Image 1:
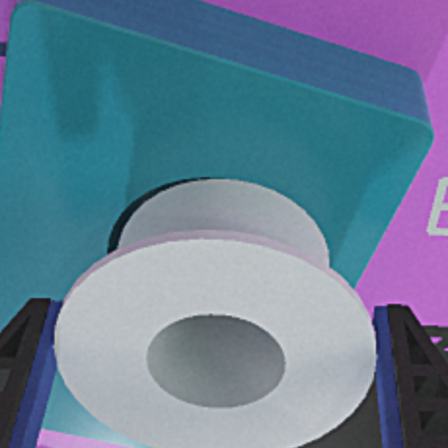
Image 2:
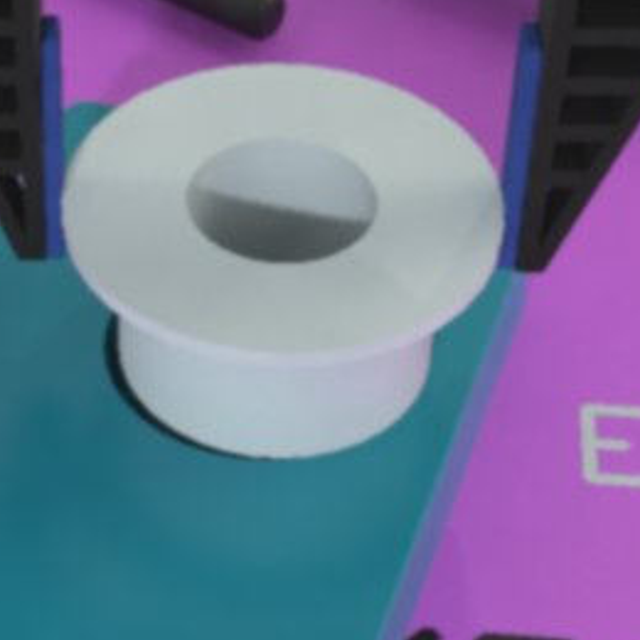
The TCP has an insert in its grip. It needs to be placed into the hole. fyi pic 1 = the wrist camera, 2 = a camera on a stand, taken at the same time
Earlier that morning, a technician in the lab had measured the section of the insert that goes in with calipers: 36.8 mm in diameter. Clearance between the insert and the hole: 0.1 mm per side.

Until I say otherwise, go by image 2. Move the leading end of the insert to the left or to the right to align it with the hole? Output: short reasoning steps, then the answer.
Leading end at (273, 344), hole at (258, 346)
Gap along the axis ≈ 0.2 mm
Pushed straight in, it lands at (273, 346)
Its miss has a component of 14.9 px to the right
Scale that way ≈ 8.42 px/mm
Offset = 14.9 / 8.42 = 1.8 mm
=> Left

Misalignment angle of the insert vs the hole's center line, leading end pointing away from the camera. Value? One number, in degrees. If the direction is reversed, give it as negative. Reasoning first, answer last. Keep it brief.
If it were straight, the insert would be seen about 46° from end-on
It's seen about 46° from end-on
Its back end leans 46 - 46 = 0°
=> 0

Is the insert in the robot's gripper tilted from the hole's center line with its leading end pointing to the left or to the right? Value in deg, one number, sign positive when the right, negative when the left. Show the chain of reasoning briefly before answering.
Leading end at (273, 344)
20 mm back along its center line: (280, 219)
If it were straight, that would be at (279, 219)
The difference has a component of 0.9 px to the right
At about 8.84 px/mm, that's 0.9 / 8.84 = 0.1 mm
Its back end leans asin(0.1 / 20) = 0° that way
=> 0
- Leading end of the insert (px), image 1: (223, 266)
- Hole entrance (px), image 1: (213, 265)
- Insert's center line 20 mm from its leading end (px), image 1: (217, 349)
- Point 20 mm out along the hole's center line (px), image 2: (263, 220)
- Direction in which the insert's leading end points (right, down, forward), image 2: [0.04, 0.74, 0.67]
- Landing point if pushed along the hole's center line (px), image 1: (223, 265)
